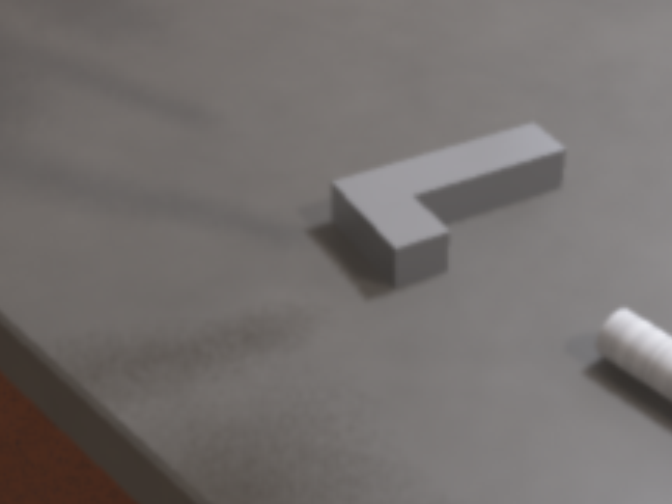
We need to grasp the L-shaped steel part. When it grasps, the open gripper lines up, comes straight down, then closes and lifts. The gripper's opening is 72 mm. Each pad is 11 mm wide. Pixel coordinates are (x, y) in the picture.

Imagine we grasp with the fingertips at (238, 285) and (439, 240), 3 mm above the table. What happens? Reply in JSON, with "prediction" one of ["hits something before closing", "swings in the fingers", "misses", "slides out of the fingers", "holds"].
{"prediction": "holds"}
